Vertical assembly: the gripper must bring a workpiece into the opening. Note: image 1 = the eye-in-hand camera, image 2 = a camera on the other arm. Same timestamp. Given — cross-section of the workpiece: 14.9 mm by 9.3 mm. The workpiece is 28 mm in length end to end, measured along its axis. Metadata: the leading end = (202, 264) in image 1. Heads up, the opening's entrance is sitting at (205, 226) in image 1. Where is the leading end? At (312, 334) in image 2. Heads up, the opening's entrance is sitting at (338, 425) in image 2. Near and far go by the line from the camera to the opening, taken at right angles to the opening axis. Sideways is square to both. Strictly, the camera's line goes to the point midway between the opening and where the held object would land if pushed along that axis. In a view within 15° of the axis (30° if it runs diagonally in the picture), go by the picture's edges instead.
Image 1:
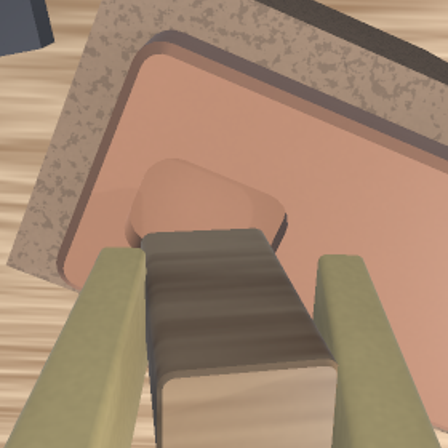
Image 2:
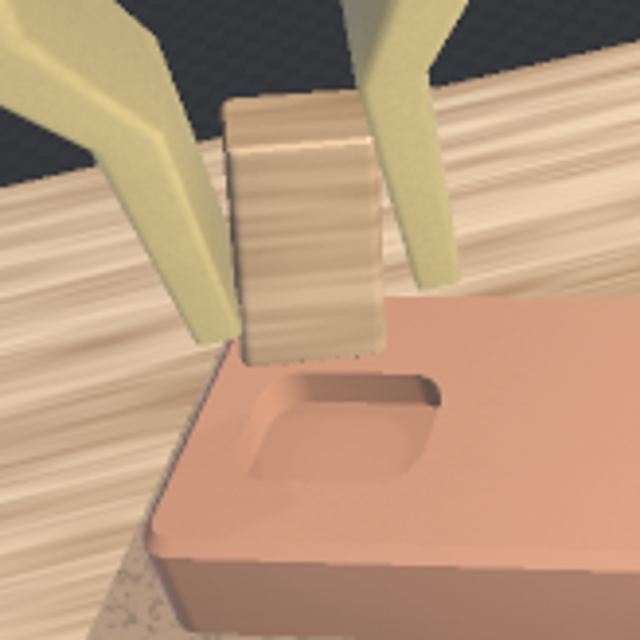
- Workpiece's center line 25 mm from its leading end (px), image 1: (242, 392)
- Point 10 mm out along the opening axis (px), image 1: (201, 258)
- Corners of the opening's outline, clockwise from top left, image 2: (268, 371), (450, 374), (413, 483), (222, 478)
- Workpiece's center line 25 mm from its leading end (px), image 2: (301, 145)
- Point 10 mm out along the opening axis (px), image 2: (316, 362)
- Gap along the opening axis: 0.0134 m
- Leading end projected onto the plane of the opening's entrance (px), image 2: (341, 419)
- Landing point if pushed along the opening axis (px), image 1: (208, 221)

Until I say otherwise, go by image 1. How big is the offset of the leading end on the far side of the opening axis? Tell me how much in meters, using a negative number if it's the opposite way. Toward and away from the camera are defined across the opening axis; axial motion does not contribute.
-0.0009

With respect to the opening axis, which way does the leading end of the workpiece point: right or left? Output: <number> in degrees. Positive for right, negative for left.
-10.8

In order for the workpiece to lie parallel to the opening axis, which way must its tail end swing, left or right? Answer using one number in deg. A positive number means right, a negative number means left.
-10.8

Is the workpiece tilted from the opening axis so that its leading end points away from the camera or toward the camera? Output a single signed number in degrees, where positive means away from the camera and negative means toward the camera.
2.6

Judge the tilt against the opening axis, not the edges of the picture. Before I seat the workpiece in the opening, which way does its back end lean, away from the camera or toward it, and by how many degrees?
Toward the camera, by 2.6 degrees.

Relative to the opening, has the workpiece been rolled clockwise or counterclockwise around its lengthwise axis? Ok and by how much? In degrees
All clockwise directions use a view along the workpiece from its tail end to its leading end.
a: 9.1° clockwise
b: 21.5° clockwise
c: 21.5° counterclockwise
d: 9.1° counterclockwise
c

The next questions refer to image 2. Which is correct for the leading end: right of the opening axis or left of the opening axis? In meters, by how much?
Right, 0.0005 m
